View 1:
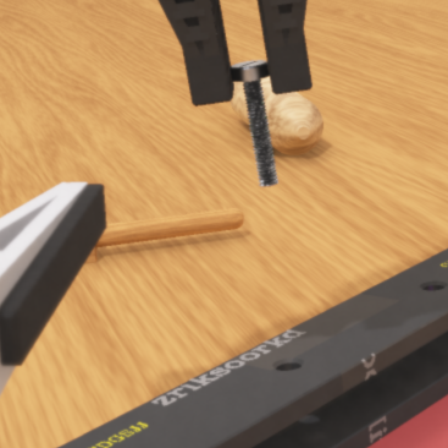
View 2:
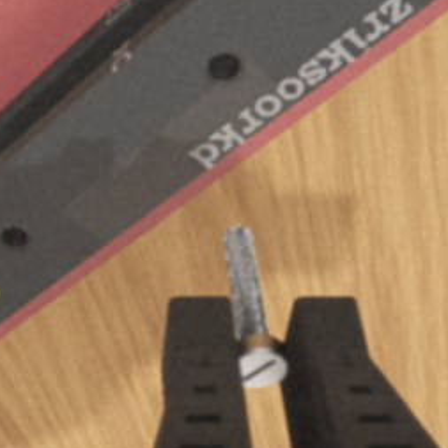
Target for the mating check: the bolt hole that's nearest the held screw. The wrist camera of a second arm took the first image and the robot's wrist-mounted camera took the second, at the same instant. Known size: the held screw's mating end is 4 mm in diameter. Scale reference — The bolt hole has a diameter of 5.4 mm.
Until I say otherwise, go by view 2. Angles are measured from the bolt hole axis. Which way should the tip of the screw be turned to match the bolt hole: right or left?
Right
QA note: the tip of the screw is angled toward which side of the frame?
Left
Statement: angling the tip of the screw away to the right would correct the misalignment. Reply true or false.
true
